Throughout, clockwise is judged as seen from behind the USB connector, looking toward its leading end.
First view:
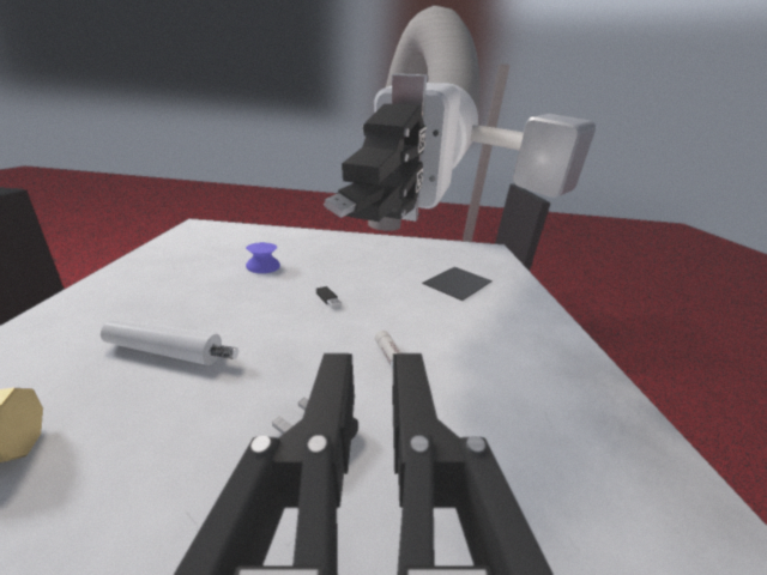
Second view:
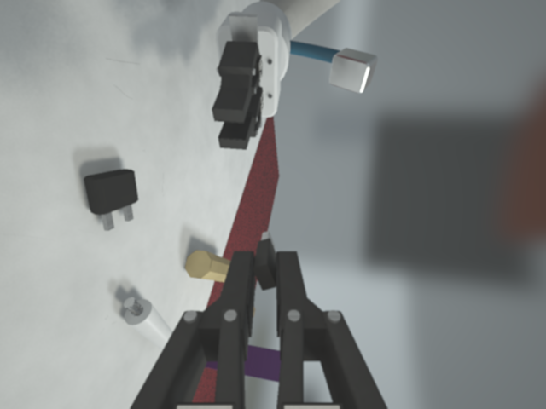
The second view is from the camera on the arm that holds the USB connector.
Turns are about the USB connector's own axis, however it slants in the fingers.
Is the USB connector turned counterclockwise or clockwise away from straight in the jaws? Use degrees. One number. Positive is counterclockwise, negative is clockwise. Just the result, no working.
20

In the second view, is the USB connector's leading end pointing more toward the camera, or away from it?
away
